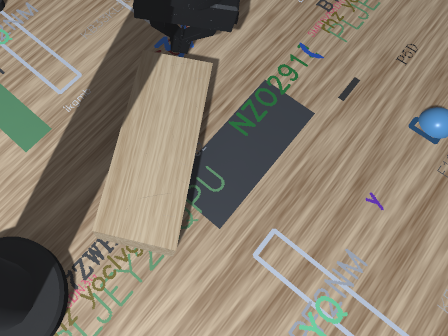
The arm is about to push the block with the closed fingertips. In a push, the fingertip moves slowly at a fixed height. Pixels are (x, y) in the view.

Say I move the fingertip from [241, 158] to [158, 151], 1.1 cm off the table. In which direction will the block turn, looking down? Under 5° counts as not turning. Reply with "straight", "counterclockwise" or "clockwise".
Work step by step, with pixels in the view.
In the view, it goes mostly left.
The center of mass is at [156, 148].
The push's line passes through the center of mass.
Pushing left, through the center of mass, slides it with almost no turn.
Answer: straight
